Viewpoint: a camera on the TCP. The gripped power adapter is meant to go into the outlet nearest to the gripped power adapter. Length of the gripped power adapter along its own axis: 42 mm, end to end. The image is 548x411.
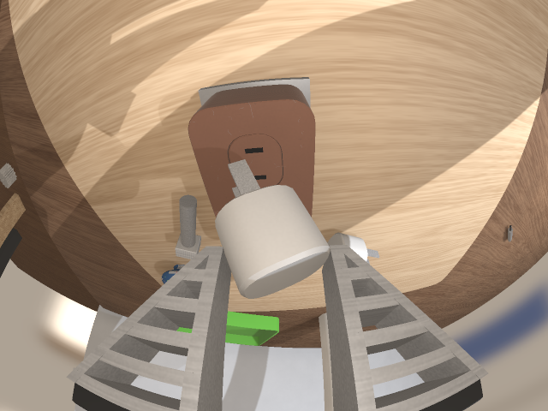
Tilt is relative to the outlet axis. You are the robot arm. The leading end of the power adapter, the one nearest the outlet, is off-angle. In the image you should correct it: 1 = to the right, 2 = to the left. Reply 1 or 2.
1
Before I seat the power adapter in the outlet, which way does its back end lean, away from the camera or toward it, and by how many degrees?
Away from the camera, by 6 degrees.
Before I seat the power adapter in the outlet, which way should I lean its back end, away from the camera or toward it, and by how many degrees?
Toward the camera, by 6 degrees.
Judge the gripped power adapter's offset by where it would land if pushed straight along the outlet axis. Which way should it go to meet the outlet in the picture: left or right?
Right
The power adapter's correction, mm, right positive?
6.1 mm
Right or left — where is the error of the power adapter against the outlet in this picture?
Left
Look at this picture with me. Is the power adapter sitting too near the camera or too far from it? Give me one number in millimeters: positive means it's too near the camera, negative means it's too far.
-1.4 mm
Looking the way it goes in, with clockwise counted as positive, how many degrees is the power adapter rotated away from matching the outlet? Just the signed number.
+4
